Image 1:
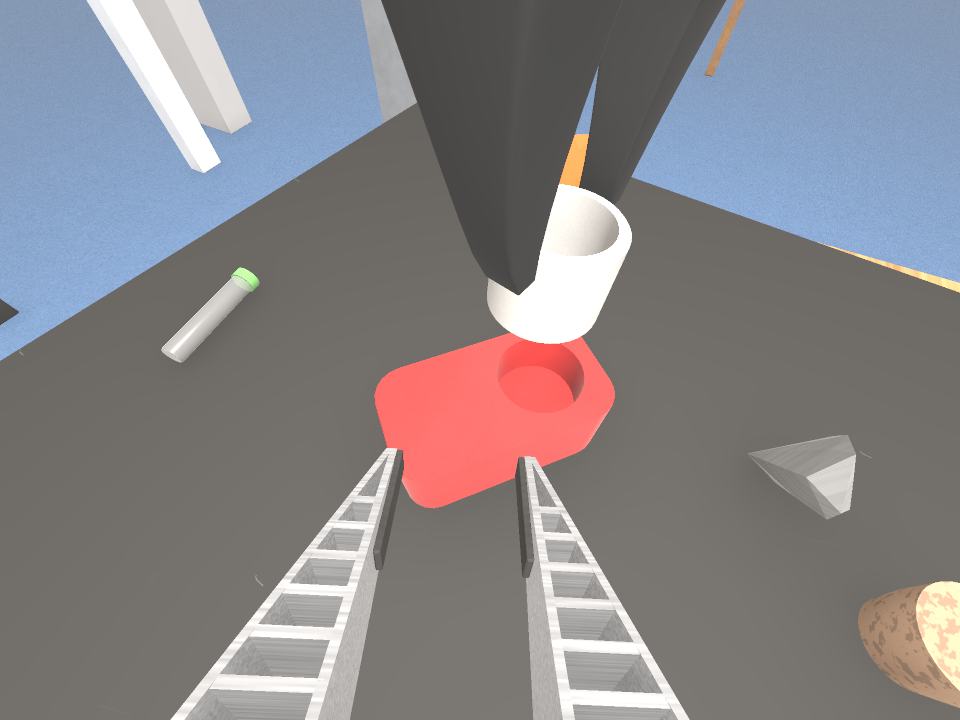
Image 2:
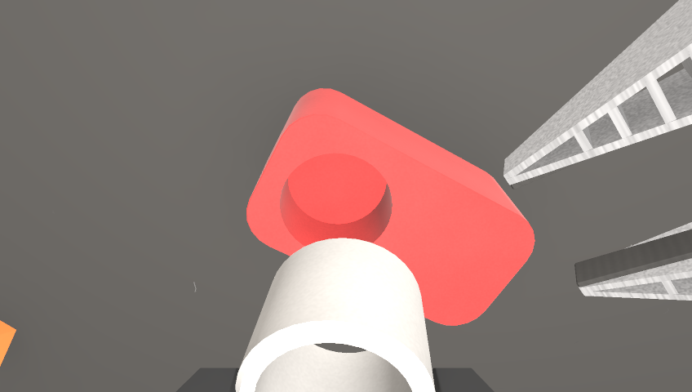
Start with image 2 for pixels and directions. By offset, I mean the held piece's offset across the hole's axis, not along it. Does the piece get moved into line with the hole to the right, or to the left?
left
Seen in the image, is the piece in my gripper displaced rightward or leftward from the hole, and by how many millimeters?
Rightward, 3.0 mm
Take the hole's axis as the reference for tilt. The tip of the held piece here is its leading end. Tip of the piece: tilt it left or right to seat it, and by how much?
Left by 4°
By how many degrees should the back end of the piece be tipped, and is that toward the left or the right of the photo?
4°, toward the right.
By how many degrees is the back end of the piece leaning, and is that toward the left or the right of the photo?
4°, toward the left.
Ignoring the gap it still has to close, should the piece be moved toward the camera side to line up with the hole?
Yes
